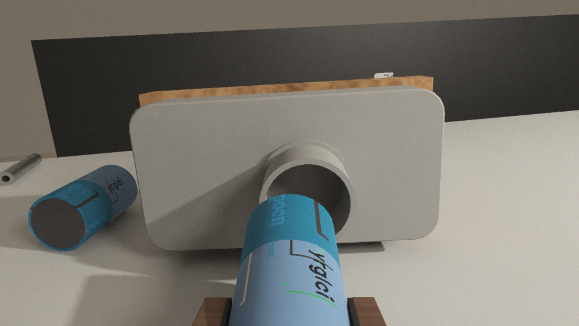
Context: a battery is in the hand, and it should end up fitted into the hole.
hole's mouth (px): x=307, y=205
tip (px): x=290, y=231
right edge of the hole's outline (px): x=350, y=204
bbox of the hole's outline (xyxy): [265, 164, 350, 244]
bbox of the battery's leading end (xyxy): [247, 193, 333, 264]
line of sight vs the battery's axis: 36°
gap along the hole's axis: 5.6 mm
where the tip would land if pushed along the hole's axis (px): x=290, y=224
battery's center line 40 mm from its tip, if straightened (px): x=288, y=294

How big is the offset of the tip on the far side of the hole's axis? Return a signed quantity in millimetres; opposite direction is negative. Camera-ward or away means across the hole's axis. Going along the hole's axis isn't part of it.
7.9

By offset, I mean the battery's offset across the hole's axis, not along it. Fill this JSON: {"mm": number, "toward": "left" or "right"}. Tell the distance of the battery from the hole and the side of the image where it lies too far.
{"mm": 7.1, "toward": "left"}

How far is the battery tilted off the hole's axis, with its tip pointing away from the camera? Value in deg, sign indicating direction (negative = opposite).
-11
